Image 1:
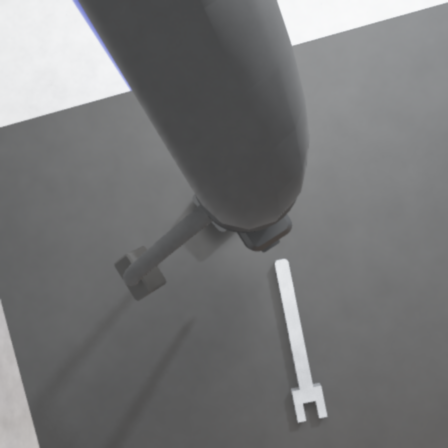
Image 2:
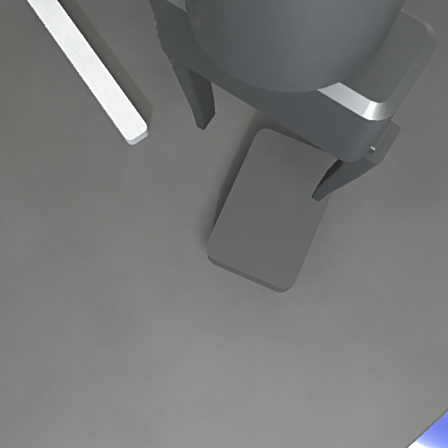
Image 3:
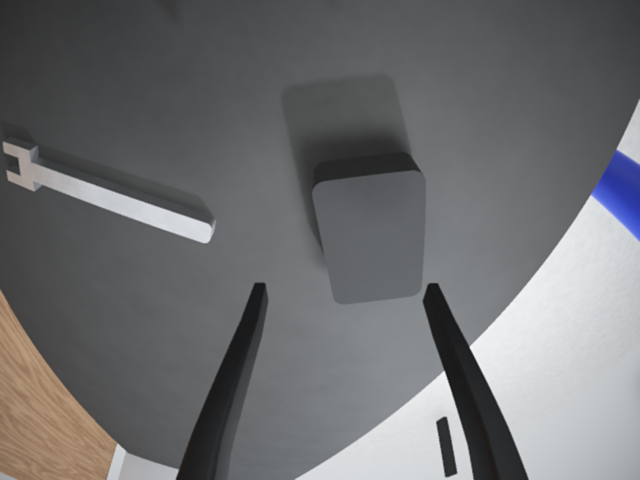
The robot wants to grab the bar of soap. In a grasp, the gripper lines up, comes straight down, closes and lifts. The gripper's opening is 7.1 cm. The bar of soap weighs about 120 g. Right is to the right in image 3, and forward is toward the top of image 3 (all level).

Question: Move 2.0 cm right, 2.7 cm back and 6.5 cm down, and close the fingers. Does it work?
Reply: Yes

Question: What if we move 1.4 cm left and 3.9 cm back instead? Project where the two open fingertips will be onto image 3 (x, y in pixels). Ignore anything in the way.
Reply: [250, 341] and [382, 343]

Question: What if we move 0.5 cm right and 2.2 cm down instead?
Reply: [284, 261] and [425, 262]

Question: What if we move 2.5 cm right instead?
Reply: [323, 294] and [472, 291]
